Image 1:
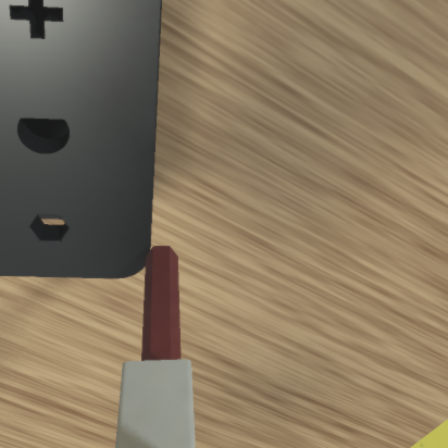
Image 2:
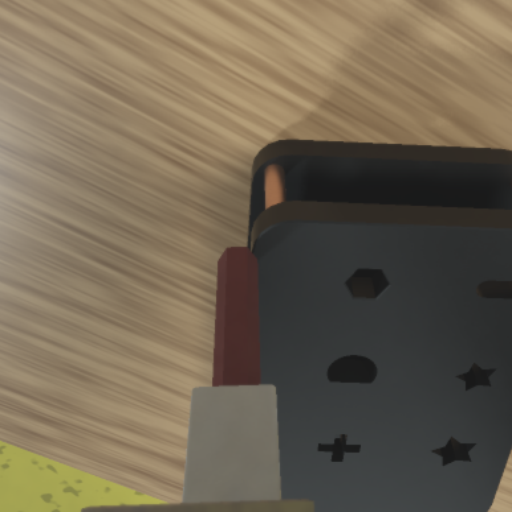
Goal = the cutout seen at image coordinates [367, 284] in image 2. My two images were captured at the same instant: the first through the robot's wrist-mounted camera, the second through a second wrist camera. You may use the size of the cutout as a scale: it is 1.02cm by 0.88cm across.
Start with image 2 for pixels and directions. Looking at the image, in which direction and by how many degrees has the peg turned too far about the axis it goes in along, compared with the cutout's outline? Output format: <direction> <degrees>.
counterclockwise 5

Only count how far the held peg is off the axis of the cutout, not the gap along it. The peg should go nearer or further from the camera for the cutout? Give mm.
Further, 11.7 mm.

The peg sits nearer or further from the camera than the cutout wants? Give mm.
Nearer, 11.7 mm.

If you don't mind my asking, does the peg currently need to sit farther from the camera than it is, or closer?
farther

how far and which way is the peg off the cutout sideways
28.5 mm left

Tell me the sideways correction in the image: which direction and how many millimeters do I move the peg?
Right, 28.5 mm

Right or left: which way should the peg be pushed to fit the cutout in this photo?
It should be pushed to the right.
